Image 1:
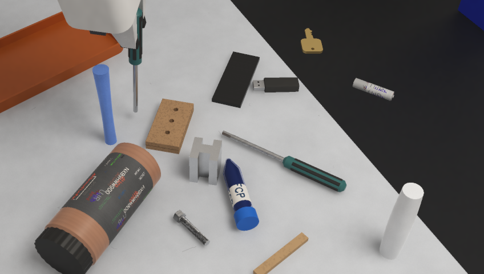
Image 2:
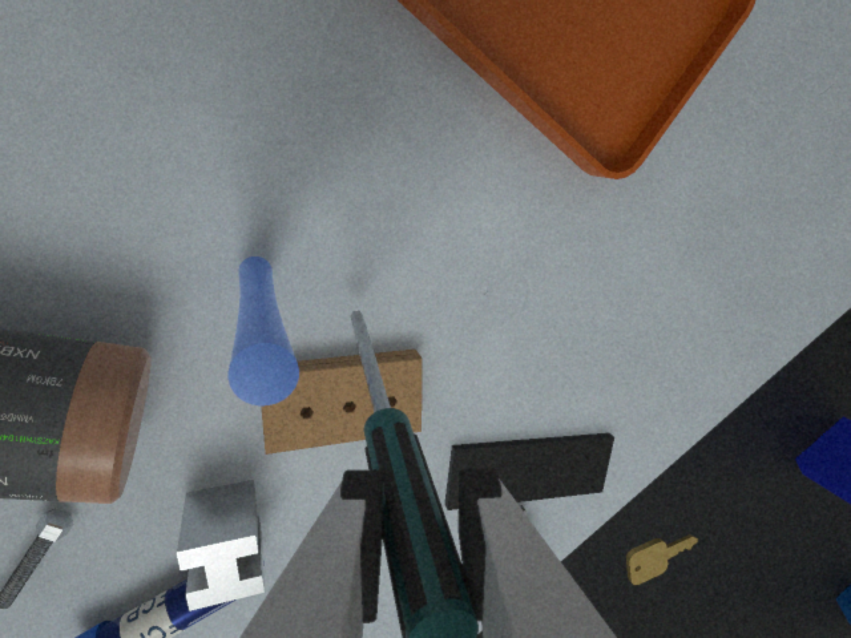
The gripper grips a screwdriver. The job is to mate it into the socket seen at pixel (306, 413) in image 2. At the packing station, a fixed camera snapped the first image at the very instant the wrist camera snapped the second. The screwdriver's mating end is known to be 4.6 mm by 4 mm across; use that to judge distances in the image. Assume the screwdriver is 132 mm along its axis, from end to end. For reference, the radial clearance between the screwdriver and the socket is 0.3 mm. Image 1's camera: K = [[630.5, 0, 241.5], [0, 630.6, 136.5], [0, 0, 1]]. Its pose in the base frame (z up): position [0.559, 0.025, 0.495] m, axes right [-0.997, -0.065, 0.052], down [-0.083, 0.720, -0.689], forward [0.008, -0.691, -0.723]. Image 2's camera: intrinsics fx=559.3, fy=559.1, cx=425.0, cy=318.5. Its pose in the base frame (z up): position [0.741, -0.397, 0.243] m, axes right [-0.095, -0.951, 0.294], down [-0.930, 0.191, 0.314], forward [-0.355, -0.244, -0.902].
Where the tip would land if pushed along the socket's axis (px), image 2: (355, 314)
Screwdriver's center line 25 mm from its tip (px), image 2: (364, 346)
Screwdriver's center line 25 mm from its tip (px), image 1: (135, 94)
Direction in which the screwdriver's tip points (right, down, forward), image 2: [-0.22, -0.41, 0.89]
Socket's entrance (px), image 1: (167, 132)

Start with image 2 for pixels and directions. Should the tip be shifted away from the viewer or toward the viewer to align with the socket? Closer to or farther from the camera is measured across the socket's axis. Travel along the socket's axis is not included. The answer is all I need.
Away

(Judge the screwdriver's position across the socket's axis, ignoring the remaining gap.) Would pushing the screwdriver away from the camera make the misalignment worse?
No
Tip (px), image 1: (135, 111)
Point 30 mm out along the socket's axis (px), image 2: (315, 455)
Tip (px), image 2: (356, 315)
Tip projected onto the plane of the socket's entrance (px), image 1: (135, 112)
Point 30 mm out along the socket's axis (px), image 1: (166, 110)

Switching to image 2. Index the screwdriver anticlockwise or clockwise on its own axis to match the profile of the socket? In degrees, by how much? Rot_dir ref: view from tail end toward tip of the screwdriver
Hard to tell from this view: probably between 9.0° clockwise and 20.0° anticlockwise. A closer look or another angle would help.

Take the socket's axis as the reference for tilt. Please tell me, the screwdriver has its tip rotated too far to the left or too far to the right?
Too far to the right.

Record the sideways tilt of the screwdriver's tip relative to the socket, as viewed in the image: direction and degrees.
Right, 5.7°

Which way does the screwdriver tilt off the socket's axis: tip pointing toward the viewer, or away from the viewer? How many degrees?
3.9° toward

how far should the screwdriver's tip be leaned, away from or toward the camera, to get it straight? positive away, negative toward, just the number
+3.9°

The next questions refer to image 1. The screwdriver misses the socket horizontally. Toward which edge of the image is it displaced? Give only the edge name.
left
